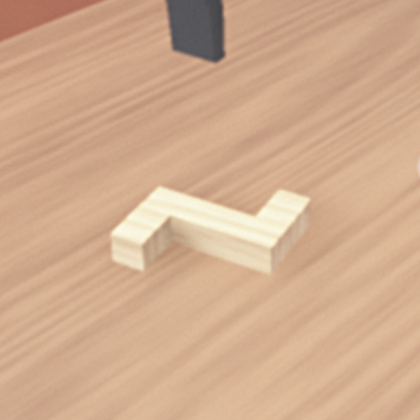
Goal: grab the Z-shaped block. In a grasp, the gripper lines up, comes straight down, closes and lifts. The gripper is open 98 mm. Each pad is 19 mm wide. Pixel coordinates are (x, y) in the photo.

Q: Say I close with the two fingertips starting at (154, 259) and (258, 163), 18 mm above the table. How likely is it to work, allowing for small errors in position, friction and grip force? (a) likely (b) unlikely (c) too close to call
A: c
